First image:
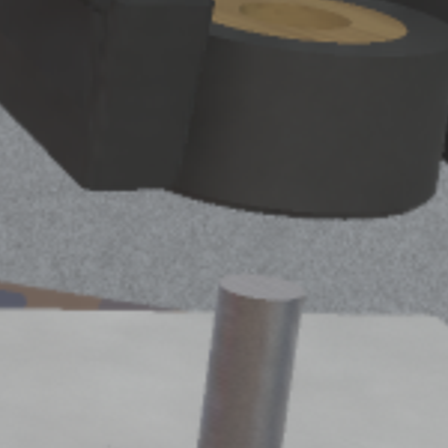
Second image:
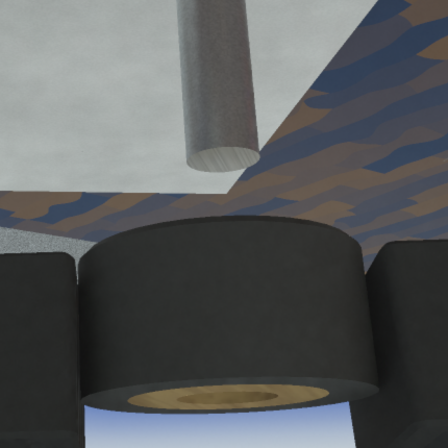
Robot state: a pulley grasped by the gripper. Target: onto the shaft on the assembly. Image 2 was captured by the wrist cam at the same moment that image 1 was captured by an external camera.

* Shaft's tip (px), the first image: (261, 286)
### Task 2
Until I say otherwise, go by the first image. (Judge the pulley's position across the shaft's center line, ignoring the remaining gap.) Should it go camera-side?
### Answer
Yes.
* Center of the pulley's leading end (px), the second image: (216, 255)
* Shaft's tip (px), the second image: (223, 160)
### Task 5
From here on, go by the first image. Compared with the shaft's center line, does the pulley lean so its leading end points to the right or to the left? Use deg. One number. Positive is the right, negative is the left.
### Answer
-0.3
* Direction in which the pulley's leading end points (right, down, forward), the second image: [-0.02, -0.94, 0.35]
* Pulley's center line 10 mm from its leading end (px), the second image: (223, 349)
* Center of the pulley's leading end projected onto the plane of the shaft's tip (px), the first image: (258, 277)
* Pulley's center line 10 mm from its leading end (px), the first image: (287, 68)
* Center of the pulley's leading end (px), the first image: (272, 175)
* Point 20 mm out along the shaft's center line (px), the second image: (237, 347)
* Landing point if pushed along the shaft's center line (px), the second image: (210, 168)
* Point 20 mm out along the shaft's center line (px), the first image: (291, 73)
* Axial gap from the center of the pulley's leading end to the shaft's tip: 10 mm
